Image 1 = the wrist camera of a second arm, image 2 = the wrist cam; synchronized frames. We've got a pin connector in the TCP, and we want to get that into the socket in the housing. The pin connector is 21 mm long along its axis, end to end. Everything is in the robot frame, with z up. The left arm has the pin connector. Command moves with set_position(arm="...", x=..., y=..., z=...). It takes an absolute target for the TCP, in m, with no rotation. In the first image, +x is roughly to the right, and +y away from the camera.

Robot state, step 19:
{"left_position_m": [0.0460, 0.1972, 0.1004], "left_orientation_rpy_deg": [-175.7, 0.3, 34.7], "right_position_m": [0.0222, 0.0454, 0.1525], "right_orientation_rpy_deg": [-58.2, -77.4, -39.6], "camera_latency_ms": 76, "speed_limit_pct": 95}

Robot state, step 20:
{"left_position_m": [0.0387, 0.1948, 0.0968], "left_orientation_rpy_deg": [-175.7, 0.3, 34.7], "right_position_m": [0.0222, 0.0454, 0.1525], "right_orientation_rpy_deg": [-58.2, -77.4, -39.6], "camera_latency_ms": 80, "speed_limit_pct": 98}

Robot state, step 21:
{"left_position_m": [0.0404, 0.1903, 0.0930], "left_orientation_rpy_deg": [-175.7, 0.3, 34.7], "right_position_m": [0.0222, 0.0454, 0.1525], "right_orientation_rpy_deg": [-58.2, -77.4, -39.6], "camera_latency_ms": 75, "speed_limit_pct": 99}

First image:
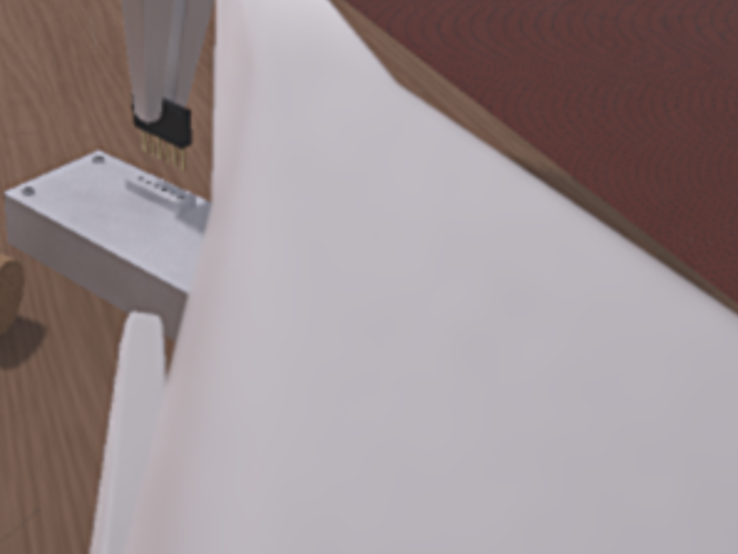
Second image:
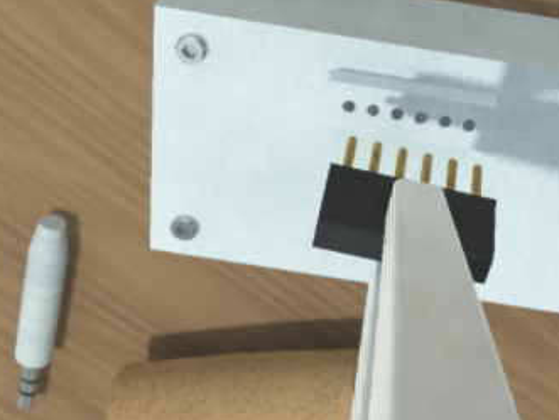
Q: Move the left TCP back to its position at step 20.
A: set_position(arm="left", x=0.0387, y=0.1948, z=0.0968)
